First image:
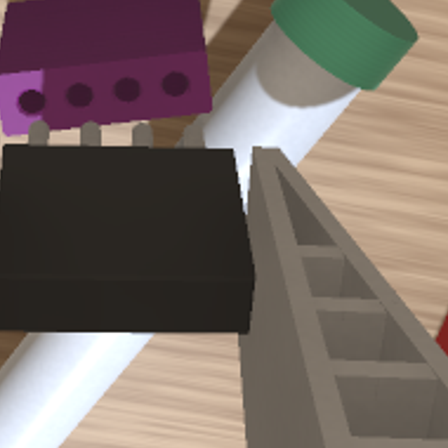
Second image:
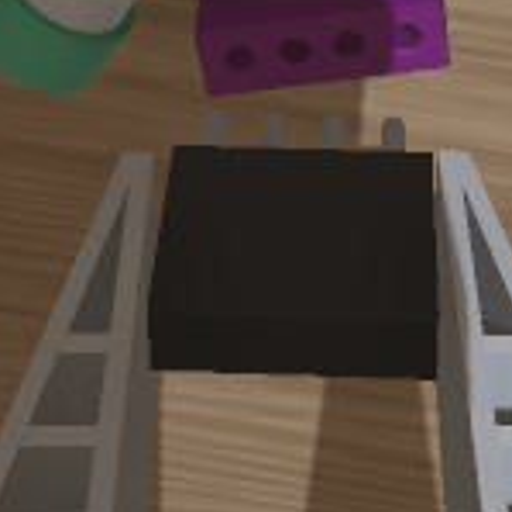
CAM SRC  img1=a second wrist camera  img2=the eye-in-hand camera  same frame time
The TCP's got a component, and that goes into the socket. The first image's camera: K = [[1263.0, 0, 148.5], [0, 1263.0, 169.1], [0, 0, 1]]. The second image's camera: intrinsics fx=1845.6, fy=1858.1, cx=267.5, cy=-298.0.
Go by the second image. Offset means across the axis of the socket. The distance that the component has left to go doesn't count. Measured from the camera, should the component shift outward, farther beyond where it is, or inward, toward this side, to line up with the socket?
Inward
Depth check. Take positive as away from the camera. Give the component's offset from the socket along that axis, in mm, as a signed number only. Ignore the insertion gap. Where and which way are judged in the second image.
+1
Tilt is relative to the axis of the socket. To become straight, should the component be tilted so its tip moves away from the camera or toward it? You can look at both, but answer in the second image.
It should be tilted so its tip moves toward the camera.
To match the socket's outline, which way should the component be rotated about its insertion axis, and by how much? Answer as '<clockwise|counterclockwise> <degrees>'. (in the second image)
counterclockwise 10
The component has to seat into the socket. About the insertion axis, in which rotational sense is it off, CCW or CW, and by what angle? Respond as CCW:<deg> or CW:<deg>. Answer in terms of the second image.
CW:10
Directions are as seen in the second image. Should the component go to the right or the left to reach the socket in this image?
The right
